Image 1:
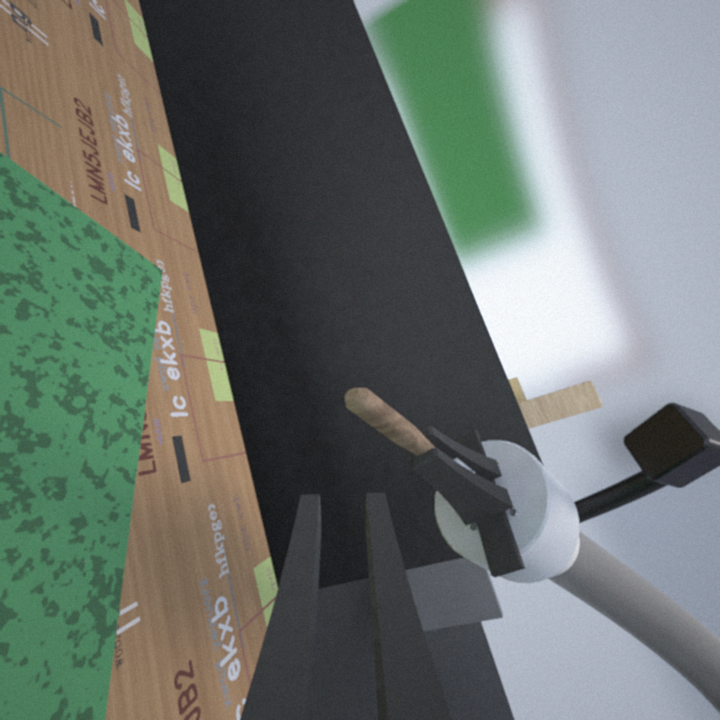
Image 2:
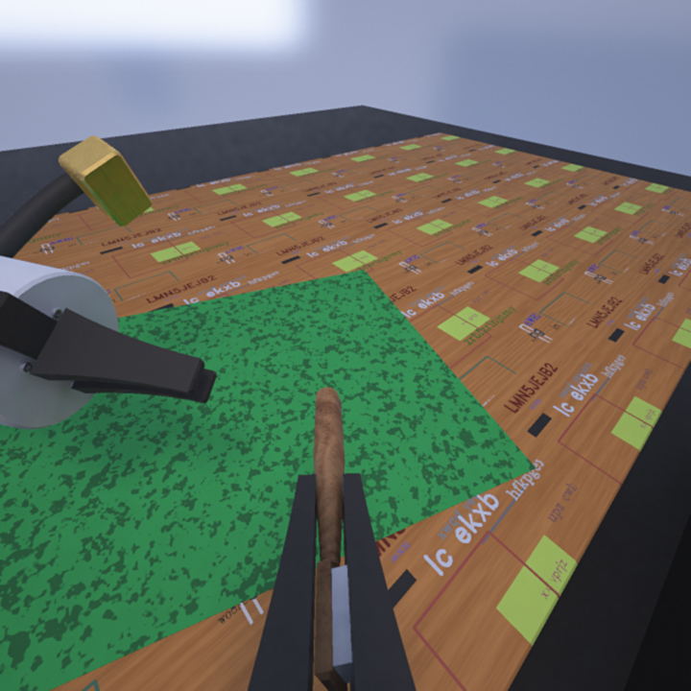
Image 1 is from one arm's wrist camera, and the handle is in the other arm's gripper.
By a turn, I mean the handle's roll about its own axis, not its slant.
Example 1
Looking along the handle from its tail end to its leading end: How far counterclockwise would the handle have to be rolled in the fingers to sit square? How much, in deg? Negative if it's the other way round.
-19

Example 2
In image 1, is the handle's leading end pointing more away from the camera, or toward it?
Toward
